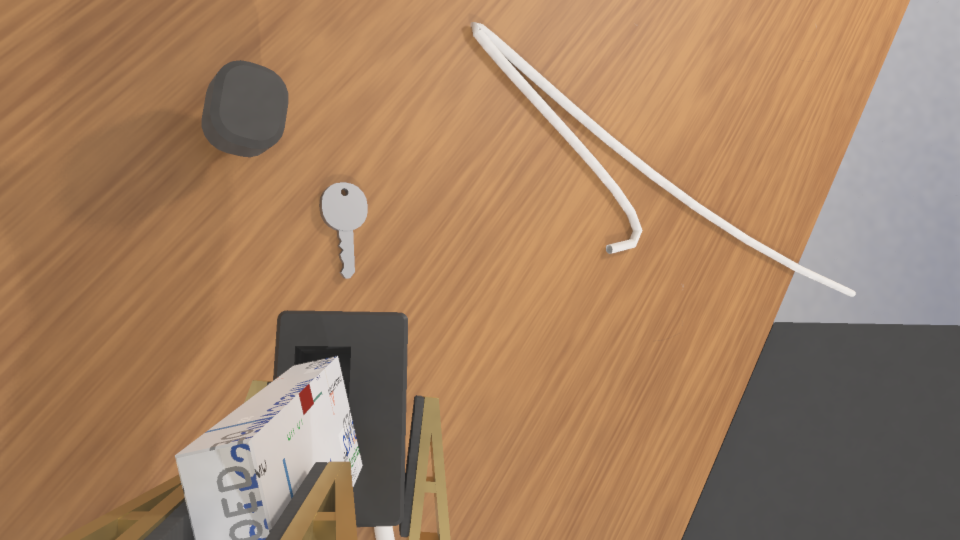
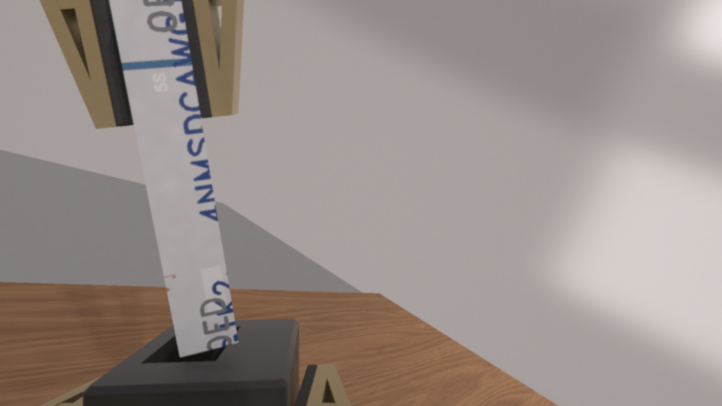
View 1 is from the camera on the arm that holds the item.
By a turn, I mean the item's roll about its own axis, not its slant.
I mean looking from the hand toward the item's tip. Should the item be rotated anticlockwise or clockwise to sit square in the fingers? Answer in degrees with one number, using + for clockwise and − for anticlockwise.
13
